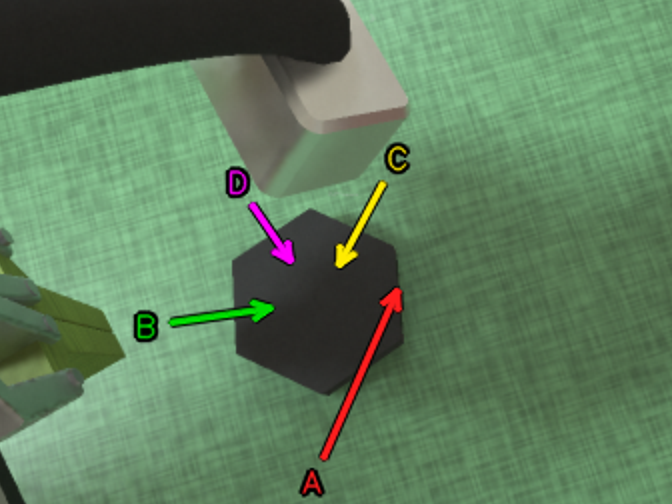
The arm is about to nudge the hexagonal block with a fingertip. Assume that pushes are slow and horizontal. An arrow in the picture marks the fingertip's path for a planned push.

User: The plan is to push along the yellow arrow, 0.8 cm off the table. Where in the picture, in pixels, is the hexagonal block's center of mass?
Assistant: [319, 302]

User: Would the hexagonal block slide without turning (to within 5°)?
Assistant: Yes.
